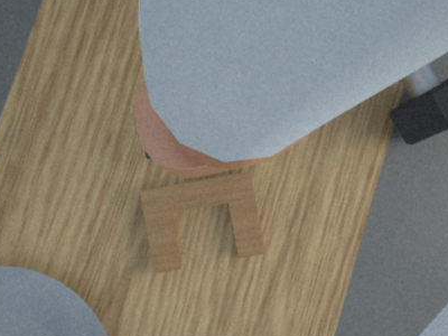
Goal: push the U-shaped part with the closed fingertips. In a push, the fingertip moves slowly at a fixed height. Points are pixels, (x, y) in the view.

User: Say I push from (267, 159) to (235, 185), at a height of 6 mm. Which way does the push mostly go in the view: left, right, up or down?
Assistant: left

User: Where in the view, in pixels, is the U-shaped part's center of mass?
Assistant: (201, 214)

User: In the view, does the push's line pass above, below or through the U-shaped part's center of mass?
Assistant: Through it

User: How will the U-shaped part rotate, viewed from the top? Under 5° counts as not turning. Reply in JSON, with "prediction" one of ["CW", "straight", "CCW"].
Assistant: {"prediction": "straight"}
